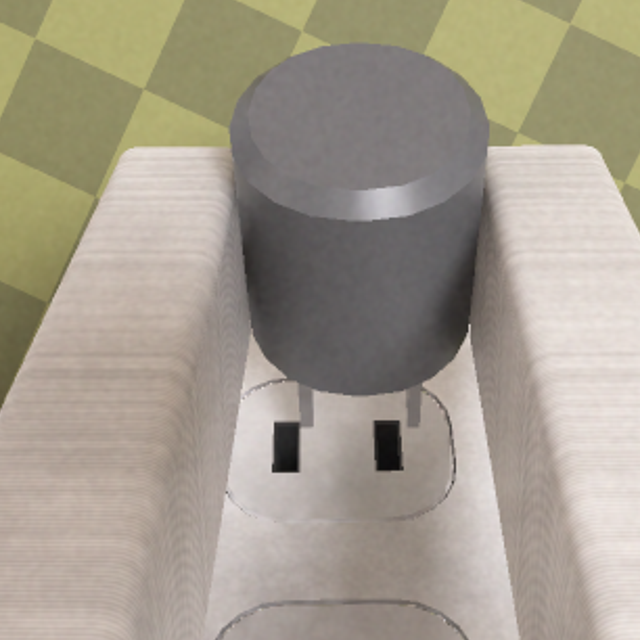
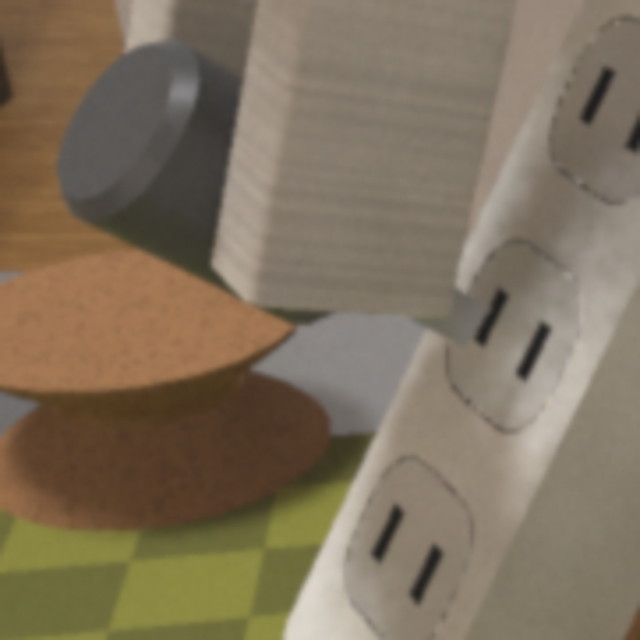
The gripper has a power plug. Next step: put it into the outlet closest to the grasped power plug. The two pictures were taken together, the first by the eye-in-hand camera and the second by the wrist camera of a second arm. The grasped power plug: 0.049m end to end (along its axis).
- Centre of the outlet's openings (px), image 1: [337, 445]
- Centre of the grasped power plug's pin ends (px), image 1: [359, 406]
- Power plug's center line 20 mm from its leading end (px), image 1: [359, 306]
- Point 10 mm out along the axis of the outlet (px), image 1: [336, 390]
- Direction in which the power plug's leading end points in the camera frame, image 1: [0.03, 0.68, 0.74]
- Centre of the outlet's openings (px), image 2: [512, 334]
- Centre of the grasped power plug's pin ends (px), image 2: [456, 308]
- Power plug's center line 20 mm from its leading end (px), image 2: [330, 239]
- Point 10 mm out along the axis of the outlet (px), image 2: [447, 312]
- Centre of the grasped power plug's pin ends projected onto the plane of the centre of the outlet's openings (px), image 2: [503, 324]
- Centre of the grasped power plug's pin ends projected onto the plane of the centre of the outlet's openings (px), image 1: [359, 447]
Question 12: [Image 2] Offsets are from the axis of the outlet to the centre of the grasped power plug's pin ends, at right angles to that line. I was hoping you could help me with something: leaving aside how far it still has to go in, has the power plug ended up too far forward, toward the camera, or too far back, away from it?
back
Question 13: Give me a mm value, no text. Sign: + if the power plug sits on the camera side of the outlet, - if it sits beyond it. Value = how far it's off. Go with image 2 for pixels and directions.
-3
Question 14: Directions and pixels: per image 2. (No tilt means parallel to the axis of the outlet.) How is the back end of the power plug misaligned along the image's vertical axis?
Tilted up
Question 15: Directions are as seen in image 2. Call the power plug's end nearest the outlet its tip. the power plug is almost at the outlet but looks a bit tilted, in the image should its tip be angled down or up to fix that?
its tip should be angled up.
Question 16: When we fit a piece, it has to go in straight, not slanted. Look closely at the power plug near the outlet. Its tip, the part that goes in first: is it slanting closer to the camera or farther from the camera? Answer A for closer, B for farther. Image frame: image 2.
B
